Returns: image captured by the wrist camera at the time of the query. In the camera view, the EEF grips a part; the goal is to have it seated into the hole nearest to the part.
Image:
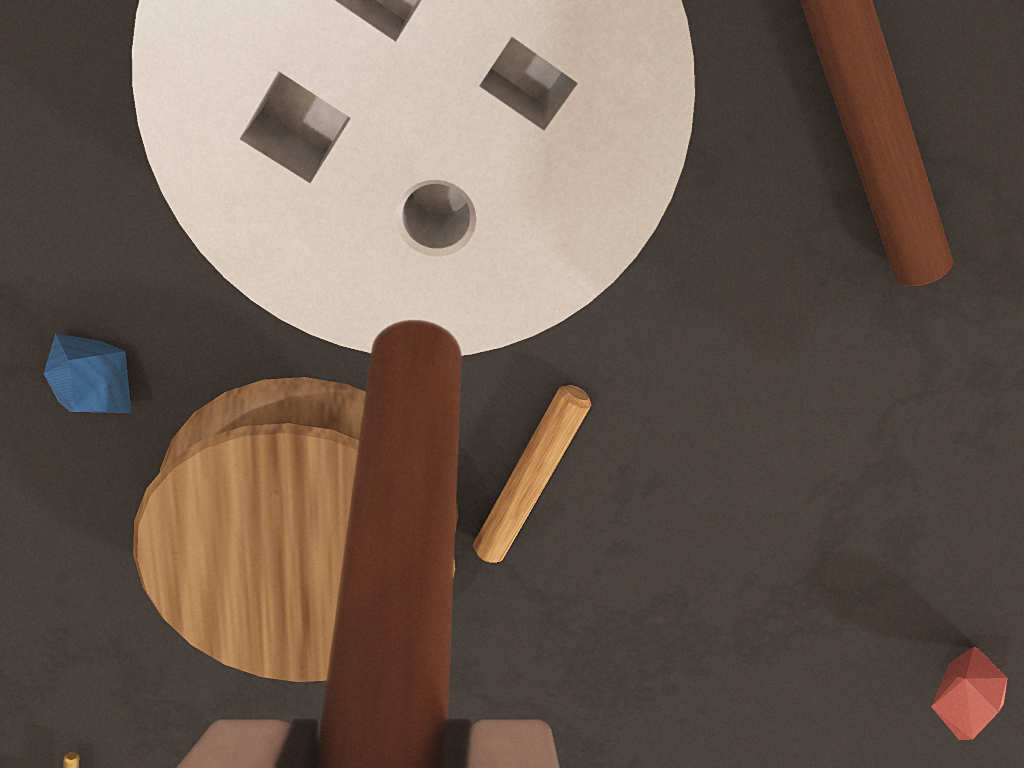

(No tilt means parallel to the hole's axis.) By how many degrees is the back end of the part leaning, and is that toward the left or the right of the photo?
2°, toward the right.
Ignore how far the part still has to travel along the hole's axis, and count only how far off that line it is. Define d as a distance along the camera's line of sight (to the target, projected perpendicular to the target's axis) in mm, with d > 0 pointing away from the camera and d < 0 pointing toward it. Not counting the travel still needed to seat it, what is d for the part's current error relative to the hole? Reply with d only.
-4
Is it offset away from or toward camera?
Toward
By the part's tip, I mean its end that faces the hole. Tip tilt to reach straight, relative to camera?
13° away from the camera.
